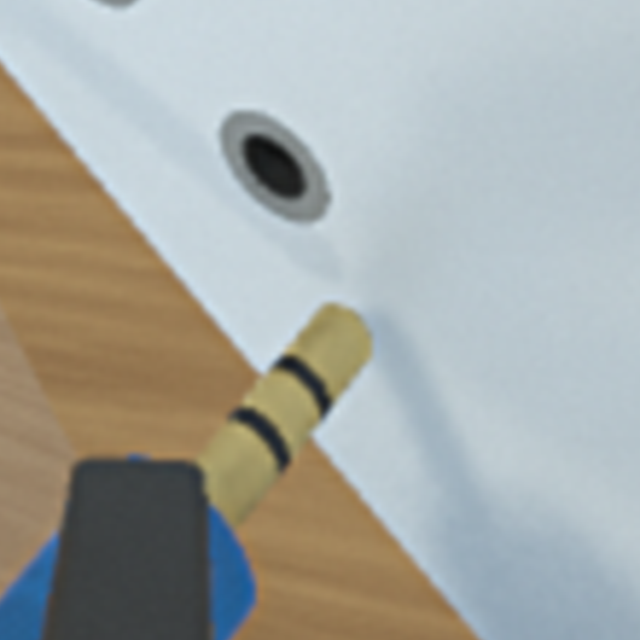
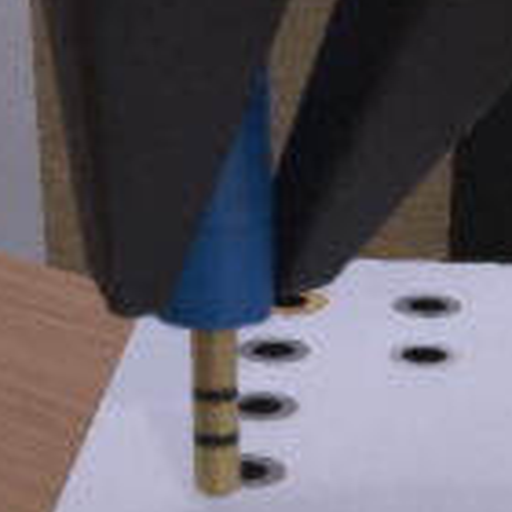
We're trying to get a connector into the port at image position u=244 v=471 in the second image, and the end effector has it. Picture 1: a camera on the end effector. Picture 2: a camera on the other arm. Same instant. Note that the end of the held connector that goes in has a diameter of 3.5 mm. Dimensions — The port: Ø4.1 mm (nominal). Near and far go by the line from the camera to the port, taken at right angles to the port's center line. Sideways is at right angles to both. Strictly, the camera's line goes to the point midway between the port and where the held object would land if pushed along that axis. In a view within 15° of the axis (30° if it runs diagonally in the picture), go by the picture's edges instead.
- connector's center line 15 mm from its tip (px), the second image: [213, 299]
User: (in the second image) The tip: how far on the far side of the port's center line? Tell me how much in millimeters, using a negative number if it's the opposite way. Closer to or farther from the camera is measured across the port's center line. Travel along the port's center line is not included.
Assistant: -7.9
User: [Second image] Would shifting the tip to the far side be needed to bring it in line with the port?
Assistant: yes
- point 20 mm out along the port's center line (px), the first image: [33, 475]
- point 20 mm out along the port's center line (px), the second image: [242, 226]
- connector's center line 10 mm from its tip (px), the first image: [232, 473]
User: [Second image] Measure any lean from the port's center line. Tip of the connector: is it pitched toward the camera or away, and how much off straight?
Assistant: Toward, 3.1°
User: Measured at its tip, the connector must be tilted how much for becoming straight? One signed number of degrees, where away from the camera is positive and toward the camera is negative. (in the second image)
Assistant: +3.1°
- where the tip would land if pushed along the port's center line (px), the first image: [368, 300]
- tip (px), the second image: [217, 491]
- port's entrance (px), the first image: [274, 166]
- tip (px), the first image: [351, 325]
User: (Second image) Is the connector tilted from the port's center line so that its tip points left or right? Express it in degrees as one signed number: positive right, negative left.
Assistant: 0.4
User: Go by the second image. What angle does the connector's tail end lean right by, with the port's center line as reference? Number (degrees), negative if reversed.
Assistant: -0.4
